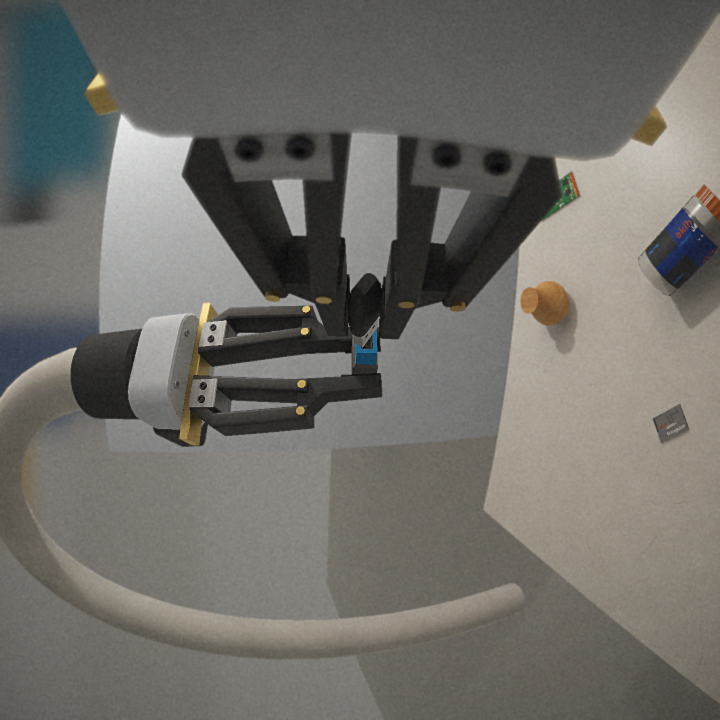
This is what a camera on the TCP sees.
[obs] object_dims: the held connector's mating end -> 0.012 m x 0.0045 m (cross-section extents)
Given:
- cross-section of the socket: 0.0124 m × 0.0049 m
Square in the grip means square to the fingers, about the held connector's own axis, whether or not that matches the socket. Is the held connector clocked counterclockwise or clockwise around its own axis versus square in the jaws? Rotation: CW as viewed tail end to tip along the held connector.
Clockwise
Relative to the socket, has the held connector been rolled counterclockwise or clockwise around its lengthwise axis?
Clockwise
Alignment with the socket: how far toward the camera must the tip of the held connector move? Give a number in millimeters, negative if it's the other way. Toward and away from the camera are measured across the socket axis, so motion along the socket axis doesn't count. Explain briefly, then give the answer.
Tip at [366, 334], socket at [366, 337]
Gap along the axis ≈ 22.5 mm
Pushed straight in, it lands at [363, 357]
Its miss has a component of 20.8 px toward the camera
Scale that way ≈ 1.8 px/mm
Offset = 20.8 / 1.8 = 11.6 mm
Final answer: -11.6
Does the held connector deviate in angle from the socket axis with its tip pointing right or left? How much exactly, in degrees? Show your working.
Tip at [366, 334]
30 mm back along its center line: [364, 297]
If it were straight, that would be at [371, 294]
The difference has a component of 6.6 px left
At about 2.75 px/mm, that's 6.6 / 2.75 = 2.4 mm
Its tail end leans asin(2.4 / 30) = 5° that way, so its tip points right
Final answer: 5° right
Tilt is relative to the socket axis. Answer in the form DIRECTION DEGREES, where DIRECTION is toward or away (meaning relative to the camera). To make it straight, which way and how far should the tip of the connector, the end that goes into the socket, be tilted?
toward 3
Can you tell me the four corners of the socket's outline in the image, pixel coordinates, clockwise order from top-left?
[361, 326], [371, 326], [371, 348], [362, 348]
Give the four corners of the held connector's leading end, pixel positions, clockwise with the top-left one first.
[369, 322], [378, 327], [362, 347], [354, 342]
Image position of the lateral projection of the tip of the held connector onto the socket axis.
[369, 312]
